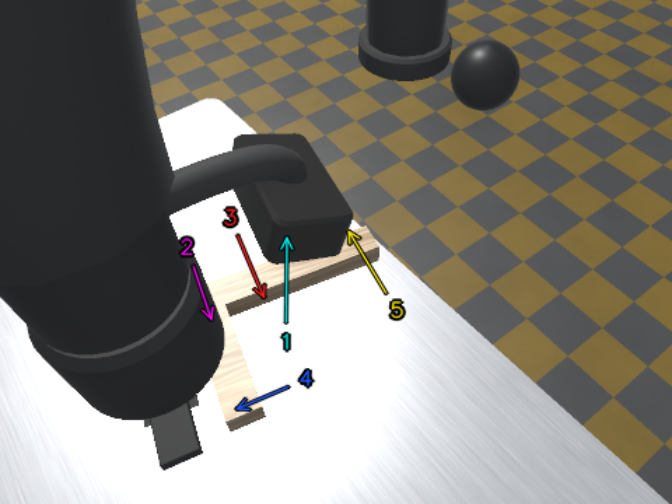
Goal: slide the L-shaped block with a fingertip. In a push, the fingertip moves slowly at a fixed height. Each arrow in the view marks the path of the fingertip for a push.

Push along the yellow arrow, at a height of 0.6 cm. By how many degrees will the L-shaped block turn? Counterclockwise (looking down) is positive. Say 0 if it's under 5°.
21
